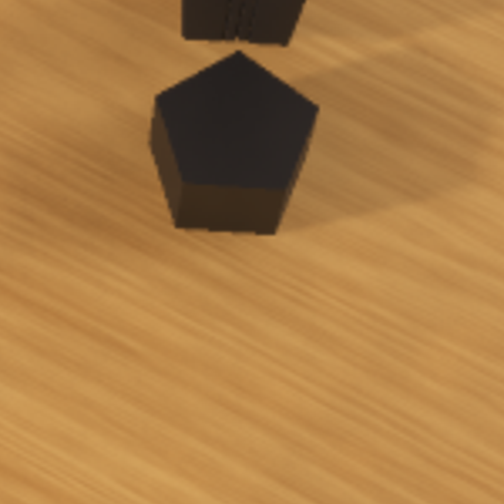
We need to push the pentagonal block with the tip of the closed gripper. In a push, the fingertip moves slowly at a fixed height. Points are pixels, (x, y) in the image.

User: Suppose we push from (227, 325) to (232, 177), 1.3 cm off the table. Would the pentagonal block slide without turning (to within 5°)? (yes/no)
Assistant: yes

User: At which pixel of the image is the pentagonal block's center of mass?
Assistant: (231, 148)
